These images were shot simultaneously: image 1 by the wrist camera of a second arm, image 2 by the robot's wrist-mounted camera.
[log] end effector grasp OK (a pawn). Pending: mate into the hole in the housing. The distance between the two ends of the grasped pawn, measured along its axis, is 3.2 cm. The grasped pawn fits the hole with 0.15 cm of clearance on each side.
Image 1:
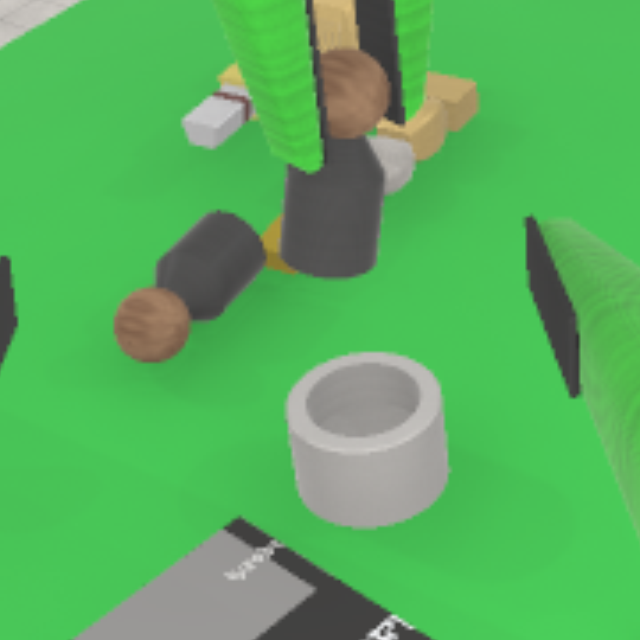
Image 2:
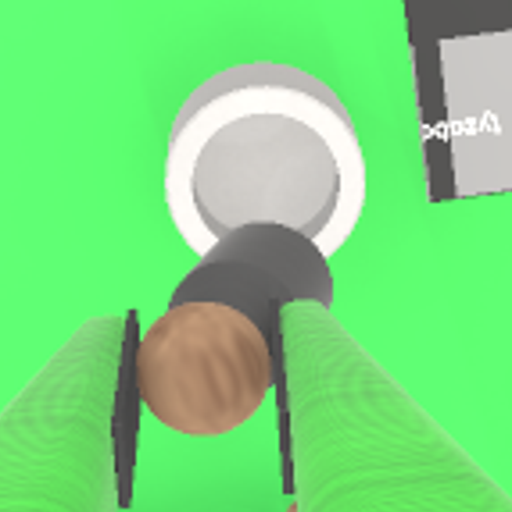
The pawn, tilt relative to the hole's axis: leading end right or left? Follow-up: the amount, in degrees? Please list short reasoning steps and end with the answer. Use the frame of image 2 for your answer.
Leading end at [268, 283]
30 mm back along its center line: [190, 385]
If it were straight, that would be at [276, 380]
The difference has a component of 86.9 px left
At about 10.87 px/mm, that's 86.9 / 10.87 = 8.0 mm
Its back end leans asin(8.0 / 30) = 15° that way, so its leading end points right
Final answer: 15° right

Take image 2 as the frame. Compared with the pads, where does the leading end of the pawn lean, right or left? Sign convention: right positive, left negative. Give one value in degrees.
15

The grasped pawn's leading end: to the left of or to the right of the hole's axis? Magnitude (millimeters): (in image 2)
0.6 mm left

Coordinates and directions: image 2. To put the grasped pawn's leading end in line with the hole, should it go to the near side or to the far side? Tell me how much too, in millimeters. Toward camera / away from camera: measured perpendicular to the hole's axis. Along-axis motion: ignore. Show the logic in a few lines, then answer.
Image 2: leading end at [268, 283], hole at [266, 184]
Image 1: leading end at [327, 259], hole at [363, 399]
Let g be the gap along the axis, d the offset away from image 2's camera, and s the offset to the right in image 2
s ≈ -0.6 mm
In image 2 it looks 10.6 mm out along the axis: 0.25 g + 0.97 d + 0.01 s = 10.6
In image 1 it looks 20.6 mm out along the axis: 0.78 g + 0.5 d - 0.38 s = 20.6
Solving: g = 22.9 mm, d = 5.0 mm
Final answer: 5.0 mm to the near side
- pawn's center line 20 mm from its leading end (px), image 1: [340, 130]
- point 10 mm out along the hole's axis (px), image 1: [356, 346]
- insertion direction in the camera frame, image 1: [0.08, 0.84, 0.54]
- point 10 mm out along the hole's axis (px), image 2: [268, 206]
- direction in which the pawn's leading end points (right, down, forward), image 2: [0.19, -0.30, 0.94]
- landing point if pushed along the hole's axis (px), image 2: [264, 225]
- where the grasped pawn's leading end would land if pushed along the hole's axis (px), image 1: [344, 383]
